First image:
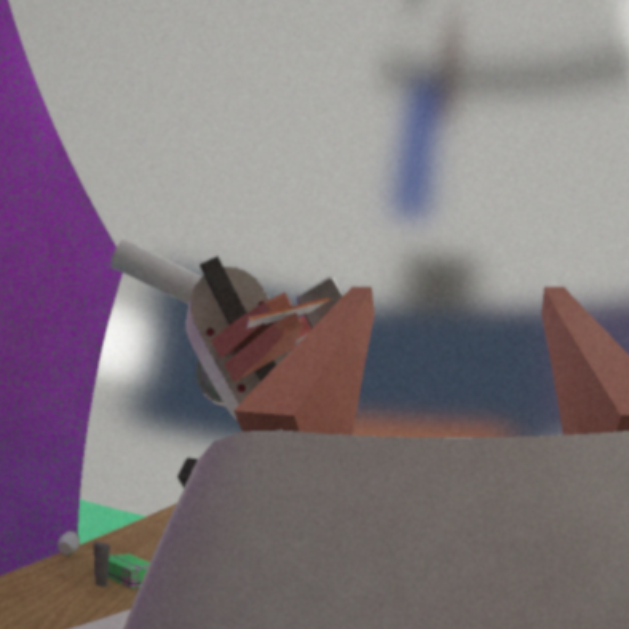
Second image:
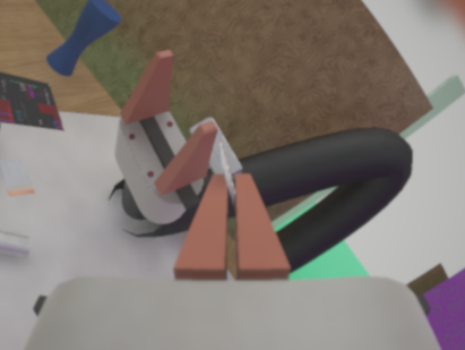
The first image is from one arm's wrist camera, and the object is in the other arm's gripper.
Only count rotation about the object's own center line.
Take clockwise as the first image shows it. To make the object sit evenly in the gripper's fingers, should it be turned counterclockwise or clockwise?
counterclockwise
